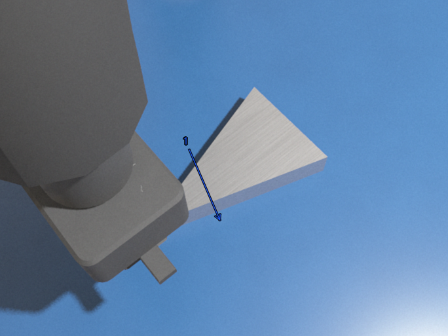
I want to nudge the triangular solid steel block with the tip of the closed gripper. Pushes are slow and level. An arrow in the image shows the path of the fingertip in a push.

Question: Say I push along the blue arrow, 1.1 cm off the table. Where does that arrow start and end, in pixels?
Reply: From (189, 149) to (219, 219)

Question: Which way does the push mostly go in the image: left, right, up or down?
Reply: down

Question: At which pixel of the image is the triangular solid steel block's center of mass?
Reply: (245, 160)

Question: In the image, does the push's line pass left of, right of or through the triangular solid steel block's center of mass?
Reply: Left of it

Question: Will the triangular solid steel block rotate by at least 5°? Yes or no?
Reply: Yes
